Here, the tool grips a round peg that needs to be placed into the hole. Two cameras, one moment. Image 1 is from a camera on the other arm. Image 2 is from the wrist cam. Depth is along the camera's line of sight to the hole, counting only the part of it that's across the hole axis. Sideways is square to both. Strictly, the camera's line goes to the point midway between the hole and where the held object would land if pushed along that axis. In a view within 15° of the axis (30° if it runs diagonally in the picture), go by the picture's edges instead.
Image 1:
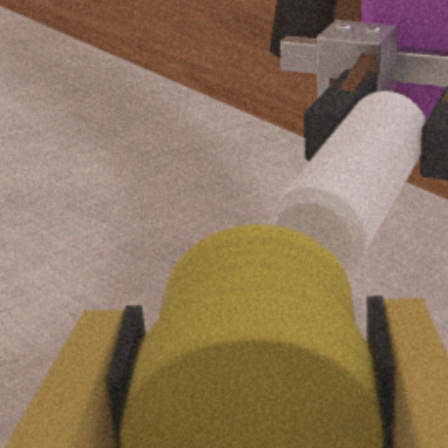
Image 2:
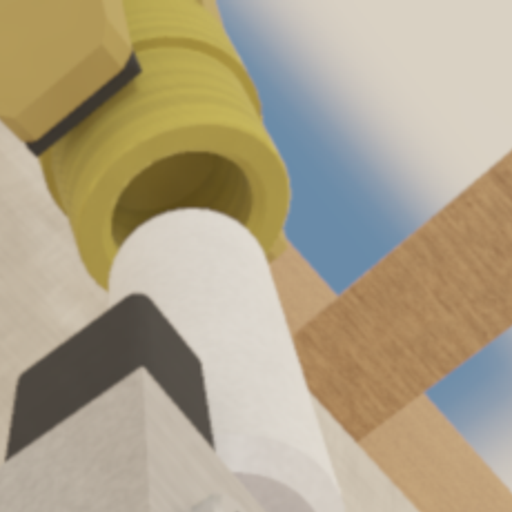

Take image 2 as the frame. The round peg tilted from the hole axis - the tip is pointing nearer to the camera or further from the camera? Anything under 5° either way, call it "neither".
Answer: Further
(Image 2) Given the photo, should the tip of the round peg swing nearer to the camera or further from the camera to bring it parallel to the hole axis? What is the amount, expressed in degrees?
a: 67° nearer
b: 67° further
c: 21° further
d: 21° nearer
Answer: d
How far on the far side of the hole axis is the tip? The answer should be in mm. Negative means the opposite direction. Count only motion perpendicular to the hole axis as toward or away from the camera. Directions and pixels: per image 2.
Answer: -8.8
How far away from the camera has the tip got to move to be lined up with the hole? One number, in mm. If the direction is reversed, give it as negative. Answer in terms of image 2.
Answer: 8.8
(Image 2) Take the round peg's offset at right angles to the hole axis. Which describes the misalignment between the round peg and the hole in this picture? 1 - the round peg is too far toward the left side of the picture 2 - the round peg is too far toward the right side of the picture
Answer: 1
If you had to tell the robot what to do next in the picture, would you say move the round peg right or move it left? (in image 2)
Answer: I'd say move it right.
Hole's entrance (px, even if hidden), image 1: (258, 304)
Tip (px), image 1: (313, 238)
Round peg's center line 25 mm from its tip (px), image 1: (355, 177)
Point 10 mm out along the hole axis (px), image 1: (260, 270)
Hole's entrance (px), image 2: (184, 222)
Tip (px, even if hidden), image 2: (187, 282)
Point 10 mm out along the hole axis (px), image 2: (205, 271)
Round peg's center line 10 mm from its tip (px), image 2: (193, 318)
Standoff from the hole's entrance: 19.9 mm
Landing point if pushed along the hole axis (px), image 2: (146, 180)
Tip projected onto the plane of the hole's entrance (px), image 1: (317, 302)
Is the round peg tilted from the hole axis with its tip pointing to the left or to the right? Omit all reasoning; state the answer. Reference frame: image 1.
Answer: Left
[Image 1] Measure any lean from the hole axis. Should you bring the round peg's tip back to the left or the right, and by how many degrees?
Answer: The right, 22°
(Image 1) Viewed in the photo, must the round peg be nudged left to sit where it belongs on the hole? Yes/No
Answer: Yes
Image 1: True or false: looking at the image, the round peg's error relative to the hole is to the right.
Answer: True
